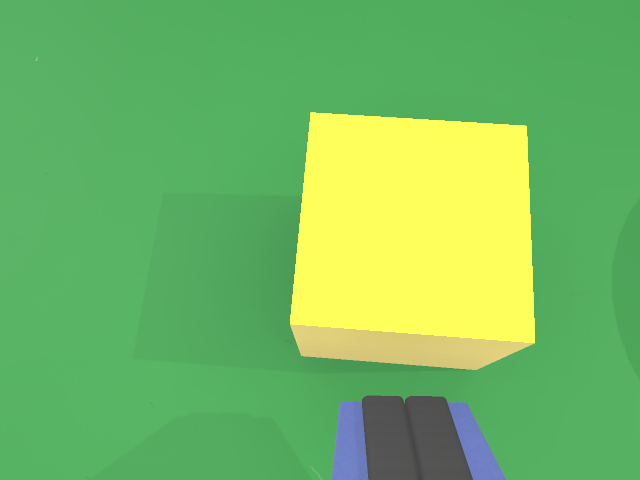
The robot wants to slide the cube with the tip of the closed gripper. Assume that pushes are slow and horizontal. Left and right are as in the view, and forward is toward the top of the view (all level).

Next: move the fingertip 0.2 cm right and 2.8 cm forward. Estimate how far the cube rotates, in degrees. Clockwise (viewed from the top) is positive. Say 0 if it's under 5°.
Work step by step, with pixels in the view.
The push goes from [401, 454] to [407, 304].
In the view, it goes mostly up.
The center of mass is at [401, 253]. Projected to the push's height, it's at [408, 235].
The push's line passes through the center of mass.
Pushing up, through the center of mass, slides it with almost no turn.
Answer: 0
